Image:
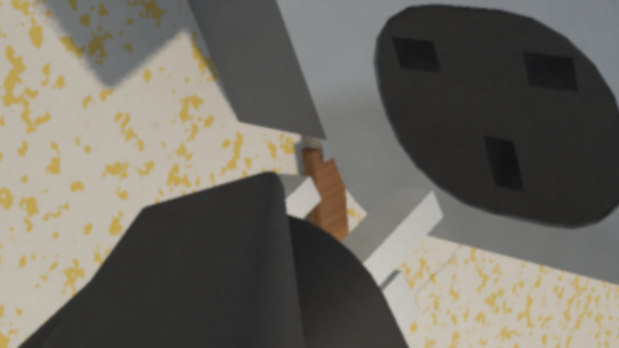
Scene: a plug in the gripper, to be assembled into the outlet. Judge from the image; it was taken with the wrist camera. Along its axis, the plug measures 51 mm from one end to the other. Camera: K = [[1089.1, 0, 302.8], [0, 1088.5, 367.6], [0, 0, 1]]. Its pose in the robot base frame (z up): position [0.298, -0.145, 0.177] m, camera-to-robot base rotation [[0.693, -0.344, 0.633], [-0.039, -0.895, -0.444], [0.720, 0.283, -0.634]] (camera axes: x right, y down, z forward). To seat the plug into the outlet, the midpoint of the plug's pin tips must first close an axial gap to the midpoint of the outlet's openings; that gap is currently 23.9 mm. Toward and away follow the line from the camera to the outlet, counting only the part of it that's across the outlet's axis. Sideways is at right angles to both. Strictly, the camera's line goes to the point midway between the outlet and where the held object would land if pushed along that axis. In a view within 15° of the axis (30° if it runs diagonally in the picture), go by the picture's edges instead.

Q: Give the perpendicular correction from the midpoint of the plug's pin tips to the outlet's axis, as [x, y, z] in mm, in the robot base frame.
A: [-1.8, 4.1, 3.4]
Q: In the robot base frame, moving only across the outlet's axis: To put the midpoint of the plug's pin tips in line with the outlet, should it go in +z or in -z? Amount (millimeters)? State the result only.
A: +z, 3.4 mm
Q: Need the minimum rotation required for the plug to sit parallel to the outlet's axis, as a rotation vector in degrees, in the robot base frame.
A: [0, 0, 0]
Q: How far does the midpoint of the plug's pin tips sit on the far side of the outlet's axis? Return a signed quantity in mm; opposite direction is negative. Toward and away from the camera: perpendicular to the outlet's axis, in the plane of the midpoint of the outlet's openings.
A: 5.5
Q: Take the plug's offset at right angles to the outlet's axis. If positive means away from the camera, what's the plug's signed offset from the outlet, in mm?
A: +5.5 mm
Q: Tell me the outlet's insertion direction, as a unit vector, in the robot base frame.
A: [0.92, 0.40, 0.00]
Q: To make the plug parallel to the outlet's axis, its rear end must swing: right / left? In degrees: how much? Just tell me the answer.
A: Right, 0.1 degrees
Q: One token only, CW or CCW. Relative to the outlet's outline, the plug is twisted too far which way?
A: CCW
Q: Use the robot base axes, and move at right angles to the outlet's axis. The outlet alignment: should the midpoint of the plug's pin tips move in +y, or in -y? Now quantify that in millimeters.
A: +y, 4.1 mm
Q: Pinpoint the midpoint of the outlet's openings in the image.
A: (494, 121)
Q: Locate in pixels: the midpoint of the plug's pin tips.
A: (384, 247)
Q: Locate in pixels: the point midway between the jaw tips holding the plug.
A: (281, 332)
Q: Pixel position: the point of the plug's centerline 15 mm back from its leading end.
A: (316, 318)
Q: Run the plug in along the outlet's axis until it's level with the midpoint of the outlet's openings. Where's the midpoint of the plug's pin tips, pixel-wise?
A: (481, 143)
